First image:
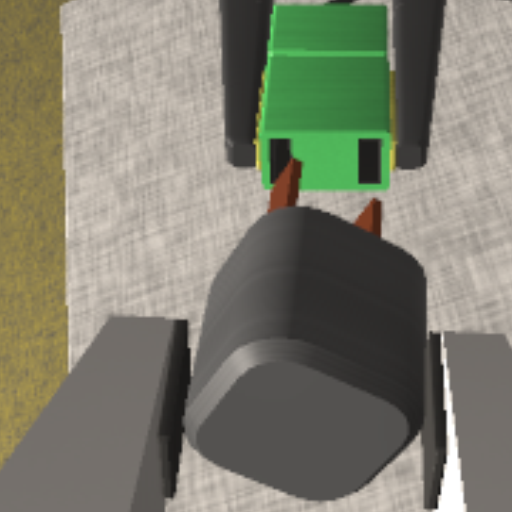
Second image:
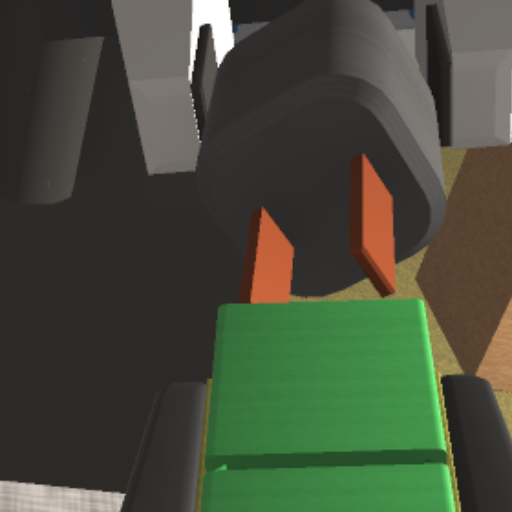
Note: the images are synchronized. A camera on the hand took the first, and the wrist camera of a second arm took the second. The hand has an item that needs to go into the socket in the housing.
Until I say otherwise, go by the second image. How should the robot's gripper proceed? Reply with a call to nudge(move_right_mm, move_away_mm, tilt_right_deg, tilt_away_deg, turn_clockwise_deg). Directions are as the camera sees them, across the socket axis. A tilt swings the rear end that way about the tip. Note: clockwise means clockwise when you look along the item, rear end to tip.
nudge(0.5, 0.0, -3, 0, -31)
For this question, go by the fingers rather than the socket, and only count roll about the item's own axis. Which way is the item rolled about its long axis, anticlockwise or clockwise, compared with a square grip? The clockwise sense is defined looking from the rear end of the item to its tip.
Clockwise
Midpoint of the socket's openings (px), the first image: [325, 161]
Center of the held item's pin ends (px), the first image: [327, 193]
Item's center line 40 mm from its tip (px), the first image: [303, 408]
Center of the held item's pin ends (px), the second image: [316, 302]
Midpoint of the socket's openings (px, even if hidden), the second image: [322, 347]
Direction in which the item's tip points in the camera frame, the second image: [-0.02, 0.69, -0.73]
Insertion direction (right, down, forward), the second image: [0.02, 0.68, -0.73]
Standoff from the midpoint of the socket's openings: 7.2 mm
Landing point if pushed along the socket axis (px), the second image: [317, 348]
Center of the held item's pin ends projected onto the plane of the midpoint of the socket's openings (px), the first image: [328, 161]
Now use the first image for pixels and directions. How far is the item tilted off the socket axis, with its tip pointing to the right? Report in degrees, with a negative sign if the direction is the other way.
2.6
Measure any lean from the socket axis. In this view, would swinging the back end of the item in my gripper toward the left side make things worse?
Yes
